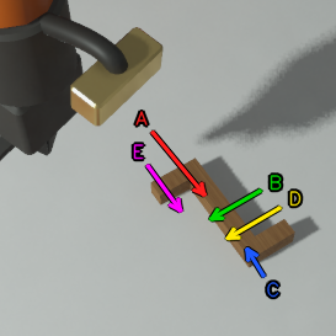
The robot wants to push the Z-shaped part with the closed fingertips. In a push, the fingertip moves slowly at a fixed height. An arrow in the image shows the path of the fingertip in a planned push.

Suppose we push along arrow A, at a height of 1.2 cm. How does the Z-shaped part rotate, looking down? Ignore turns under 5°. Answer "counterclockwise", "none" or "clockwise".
none
